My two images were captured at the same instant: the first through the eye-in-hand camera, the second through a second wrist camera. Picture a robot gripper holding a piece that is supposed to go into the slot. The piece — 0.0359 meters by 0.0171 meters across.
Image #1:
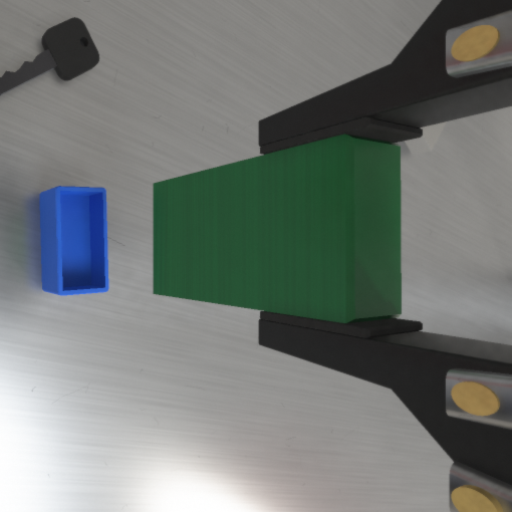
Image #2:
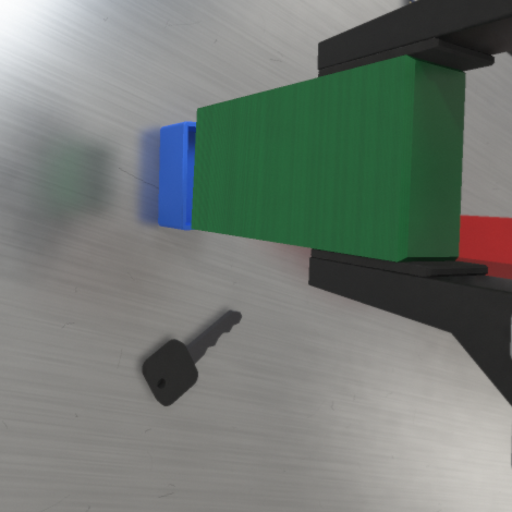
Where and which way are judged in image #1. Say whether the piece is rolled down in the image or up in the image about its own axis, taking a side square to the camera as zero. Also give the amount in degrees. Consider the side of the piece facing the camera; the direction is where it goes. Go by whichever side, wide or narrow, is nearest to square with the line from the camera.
Up, 3°

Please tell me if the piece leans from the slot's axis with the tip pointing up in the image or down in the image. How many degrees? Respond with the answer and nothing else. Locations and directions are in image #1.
0°

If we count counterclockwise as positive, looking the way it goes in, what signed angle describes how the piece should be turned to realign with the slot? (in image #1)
2°

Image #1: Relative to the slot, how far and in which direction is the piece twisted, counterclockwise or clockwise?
It's twisted 2° clockwise.

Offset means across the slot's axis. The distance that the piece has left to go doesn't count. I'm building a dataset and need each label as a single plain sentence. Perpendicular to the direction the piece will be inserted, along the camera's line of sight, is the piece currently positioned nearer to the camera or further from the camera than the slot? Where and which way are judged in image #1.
It is positioned further from the camera.

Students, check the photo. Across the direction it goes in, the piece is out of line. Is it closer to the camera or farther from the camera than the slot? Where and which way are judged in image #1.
Farther
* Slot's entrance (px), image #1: (83, 240)
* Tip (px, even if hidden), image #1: (171, 239)
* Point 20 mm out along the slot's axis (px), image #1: (113, 238)
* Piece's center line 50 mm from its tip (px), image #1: (340, 231)
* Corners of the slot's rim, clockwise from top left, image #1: (60, 190), (102, 191), (105, 287), (62, 291)
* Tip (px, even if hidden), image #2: (214, 170)
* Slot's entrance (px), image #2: (206, 176)
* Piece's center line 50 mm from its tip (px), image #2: (396, 163)
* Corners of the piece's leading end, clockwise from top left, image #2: (197, 112), (236, 118), (231, 226), (191, 225)
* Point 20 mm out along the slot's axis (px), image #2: (247, 175)
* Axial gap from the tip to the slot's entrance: 25.9 mm
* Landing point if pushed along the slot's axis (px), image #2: (164, 173)
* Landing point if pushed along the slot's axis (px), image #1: (125, 240)
